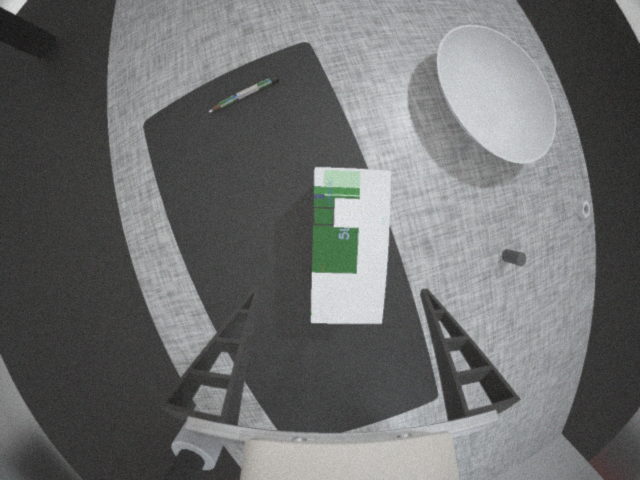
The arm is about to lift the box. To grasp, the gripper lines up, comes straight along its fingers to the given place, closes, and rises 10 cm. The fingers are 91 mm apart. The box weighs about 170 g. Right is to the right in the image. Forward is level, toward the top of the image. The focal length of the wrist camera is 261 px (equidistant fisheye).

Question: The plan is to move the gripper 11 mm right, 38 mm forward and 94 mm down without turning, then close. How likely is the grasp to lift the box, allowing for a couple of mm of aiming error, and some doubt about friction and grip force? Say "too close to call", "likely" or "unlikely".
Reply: likely
